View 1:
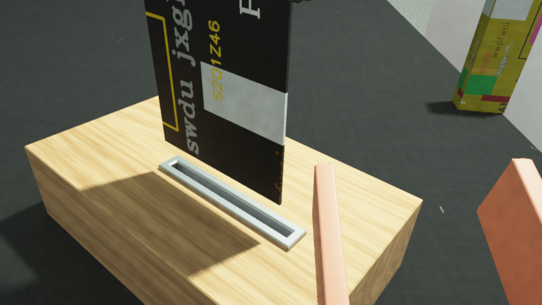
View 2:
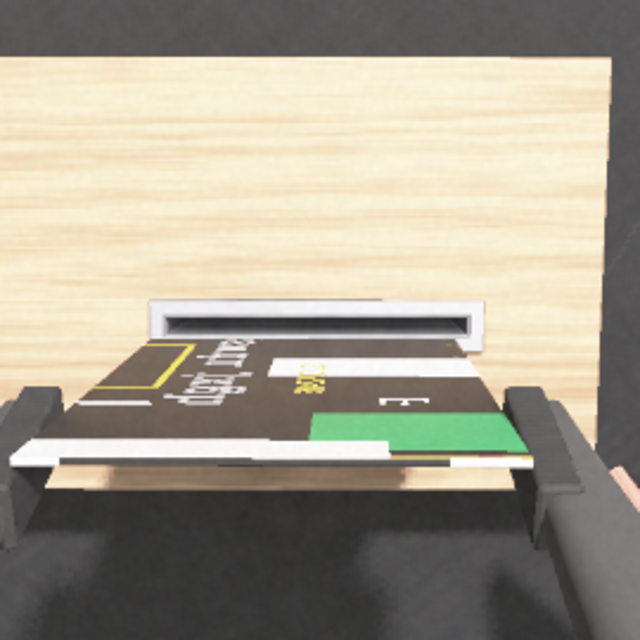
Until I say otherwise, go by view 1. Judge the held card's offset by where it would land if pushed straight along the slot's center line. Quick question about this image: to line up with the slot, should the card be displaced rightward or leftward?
It should be displaced rightward.
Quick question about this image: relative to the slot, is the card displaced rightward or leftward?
It's displaced leftward.
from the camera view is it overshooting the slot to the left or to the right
to the left
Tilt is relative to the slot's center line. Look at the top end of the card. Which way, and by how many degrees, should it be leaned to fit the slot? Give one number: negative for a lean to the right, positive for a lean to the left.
-2°
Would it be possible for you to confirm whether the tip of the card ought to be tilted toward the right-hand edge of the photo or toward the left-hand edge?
It ought to be tilted toward the left-hand edge.
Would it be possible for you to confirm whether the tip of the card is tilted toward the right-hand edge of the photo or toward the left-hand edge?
It is tilted toward the right-hand edge.
